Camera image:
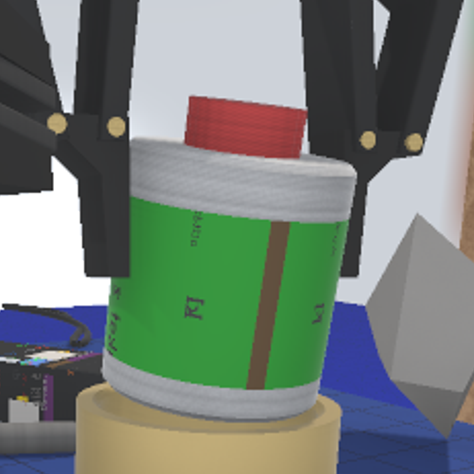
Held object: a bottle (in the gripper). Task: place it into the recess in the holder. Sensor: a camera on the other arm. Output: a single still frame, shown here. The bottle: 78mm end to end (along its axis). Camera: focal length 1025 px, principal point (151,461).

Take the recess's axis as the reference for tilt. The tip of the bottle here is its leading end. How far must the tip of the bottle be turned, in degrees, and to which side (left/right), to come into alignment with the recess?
5 degrees, right
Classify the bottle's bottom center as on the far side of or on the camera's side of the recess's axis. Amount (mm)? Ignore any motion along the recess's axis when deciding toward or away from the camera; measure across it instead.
Can't tell exactly from this view: somewhere between 7.0 mm to the camera's side and 5.0 mm to the far side. A closer look or another angle would help.
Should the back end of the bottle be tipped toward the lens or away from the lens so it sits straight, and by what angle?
Away from the lens, 5°
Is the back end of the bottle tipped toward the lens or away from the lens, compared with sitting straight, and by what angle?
Toward the lens, 5°
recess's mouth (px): (208,401)
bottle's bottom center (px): (208,388)
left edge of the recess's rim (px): (99,396)
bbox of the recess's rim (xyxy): [100, 379, 318, 428]
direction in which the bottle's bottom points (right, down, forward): [-0.11, 0.93, 0.36]
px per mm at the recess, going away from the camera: 0.7
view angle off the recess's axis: 78 degrees
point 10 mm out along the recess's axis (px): (210,367)
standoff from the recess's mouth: 3.6 mm
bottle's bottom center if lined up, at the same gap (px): (208,389)
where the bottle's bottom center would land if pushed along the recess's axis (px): (207,401)
